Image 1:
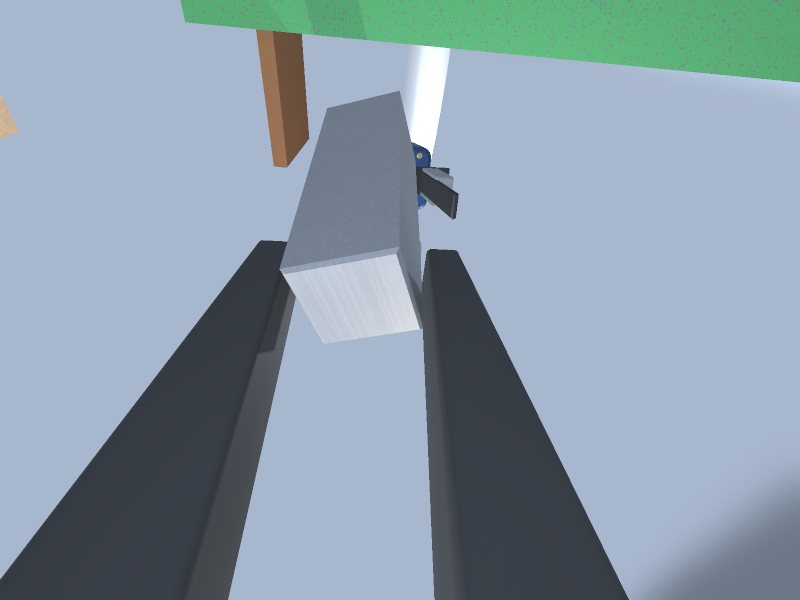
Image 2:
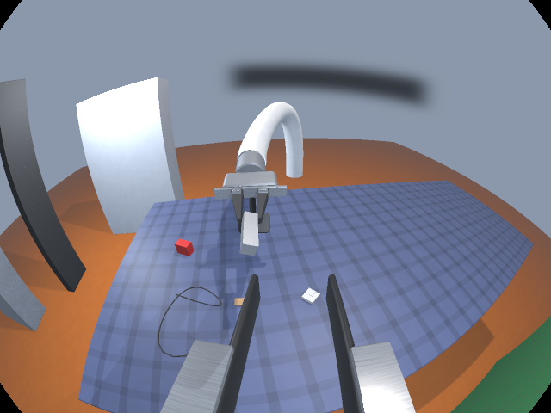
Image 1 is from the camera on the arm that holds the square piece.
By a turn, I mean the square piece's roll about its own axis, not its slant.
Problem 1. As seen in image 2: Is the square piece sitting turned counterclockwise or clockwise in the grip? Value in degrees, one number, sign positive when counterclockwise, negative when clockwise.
-17
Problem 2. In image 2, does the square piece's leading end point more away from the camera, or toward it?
Toward
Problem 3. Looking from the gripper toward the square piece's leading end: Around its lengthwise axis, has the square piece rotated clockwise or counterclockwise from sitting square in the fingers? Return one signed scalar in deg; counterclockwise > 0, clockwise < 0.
+17
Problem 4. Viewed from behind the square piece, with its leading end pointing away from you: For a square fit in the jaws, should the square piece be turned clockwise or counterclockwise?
Clockwise
